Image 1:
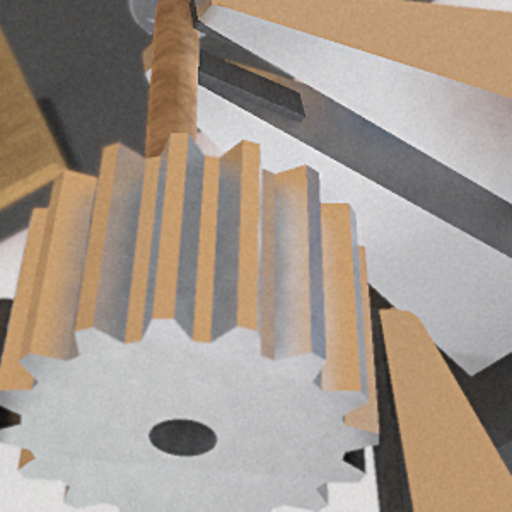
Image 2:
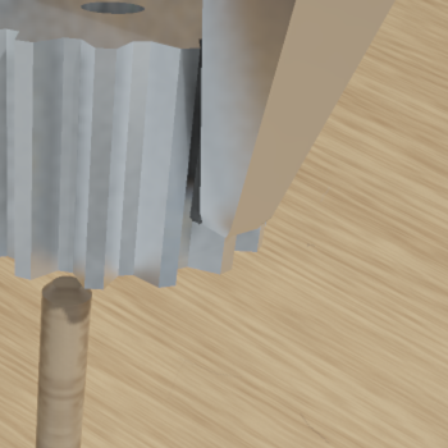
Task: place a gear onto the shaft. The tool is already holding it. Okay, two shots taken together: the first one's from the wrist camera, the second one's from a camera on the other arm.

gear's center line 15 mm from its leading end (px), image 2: (108, 84)

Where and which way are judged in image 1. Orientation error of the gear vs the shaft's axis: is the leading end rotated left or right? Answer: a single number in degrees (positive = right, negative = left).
2
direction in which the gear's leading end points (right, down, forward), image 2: [-0.02, 0.87, 0.49]
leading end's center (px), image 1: (195, 254)
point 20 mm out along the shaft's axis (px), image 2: (76, 126)
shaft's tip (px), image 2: (67, 283)
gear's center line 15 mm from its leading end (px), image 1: (187, 368)
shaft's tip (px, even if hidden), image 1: (168, 197)
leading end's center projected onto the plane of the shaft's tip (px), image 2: (95, 290)
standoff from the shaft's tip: 10.3 mm
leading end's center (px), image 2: (101, 213)

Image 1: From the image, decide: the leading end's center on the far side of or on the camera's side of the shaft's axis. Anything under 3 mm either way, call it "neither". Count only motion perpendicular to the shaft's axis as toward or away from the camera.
neither
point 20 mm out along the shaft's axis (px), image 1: (162, 336)

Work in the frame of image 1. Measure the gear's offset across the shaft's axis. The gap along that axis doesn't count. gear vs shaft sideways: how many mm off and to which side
3.3 mm, right

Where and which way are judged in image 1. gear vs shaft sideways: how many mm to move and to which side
3.3 mm, left
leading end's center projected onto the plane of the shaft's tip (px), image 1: (196, 186)
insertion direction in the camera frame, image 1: [0.03, -0.67, 0.74]

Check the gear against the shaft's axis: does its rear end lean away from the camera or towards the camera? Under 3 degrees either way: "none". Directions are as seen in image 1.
none

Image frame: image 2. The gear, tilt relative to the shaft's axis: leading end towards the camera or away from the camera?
towards

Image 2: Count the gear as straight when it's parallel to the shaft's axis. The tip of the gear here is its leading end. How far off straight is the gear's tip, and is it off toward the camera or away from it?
2°, toward the camera
